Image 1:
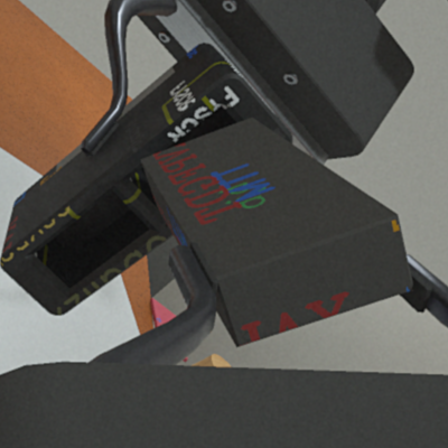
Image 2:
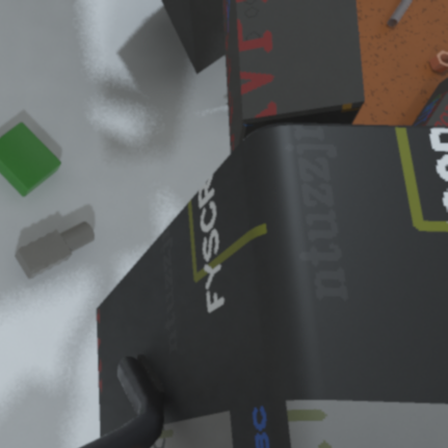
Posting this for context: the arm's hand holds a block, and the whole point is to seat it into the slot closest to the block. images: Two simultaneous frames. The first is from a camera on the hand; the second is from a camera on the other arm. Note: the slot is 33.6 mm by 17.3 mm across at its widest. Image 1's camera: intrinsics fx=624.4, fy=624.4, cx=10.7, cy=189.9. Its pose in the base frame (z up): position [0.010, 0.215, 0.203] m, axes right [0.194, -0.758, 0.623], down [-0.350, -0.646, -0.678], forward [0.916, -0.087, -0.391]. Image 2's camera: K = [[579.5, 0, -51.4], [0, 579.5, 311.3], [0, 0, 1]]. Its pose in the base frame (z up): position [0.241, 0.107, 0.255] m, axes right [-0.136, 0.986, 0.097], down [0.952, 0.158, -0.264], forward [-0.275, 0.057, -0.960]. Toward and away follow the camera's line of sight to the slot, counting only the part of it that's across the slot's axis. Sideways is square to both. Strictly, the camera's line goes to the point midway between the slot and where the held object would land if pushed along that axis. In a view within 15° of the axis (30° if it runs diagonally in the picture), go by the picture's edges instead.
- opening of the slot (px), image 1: x=193, y=166
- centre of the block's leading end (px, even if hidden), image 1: x=203, y=162
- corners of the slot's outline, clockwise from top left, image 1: x=129, y=181, x=222, y=107, x=260, y=150, x=166, y=220
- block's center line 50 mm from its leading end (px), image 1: x=271, y=237
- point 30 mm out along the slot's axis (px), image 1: x=212, y=211
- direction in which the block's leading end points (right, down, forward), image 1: [0.01, -0.34, 0.94]
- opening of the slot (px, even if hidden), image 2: x=267, y=206
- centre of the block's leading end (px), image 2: x=287, y=155
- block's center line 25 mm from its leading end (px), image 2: x=278, y=19
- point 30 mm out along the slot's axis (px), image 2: x=250, y=57
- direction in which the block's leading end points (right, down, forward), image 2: [-0.02, 0.99, -0.14]
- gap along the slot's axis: 8 mm
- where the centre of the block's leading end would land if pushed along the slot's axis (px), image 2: x=292, y=197
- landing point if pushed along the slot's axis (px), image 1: x=198, y=152
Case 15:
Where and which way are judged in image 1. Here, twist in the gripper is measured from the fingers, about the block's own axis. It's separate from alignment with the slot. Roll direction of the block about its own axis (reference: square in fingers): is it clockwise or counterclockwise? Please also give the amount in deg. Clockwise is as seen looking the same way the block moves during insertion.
counterclockwise, 24°
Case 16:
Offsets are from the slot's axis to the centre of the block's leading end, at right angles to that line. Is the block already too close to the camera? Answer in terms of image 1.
Yes
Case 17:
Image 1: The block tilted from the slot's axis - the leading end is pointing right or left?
left
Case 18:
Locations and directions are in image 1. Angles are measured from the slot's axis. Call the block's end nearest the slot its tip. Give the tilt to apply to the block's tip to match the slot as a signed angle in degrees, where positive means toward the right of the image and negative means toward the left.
+7°
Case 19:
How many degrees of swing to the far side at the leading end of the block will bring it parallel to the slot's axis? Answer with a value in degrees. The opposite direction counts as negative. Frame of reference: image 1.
-1
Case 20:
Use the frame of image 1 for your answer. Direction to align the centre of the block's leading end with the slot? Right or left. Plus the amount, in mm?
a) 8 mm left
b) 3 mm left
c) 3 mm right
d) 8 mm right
b
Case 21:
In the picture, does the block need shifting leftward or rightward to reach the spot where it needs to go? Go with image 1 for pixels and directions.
It needs shifting leftward.
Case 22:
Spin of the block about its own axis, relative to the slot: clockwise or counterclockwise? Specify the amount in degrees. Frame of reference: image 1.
clockwise, 22°
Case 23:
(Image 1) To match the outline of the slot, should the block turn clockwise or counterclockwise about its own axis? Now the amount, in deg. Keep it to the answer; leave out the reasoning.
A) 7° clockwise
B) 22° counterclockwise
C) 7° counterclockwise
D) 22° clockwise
B
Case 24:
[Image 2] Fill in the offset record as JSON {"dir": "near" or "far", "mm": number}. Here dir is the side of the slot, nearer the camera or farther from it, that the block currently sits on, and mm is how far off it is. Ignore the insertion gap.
{"dir": "near", "mm": 2}
